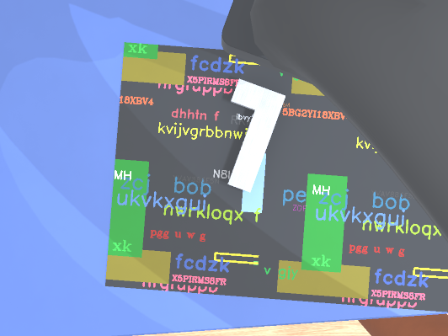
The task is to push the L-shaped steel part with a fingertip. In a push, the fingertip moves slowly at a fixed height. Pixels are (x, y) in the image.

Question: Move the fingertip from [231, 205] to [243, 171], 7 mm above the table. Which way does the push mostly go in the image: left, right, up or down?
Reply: up

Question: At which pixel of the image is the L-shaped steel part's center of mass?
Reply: [254, 131]

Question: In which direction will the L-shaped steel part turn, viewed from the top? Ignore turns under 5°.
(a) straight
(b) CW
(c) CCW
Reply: a
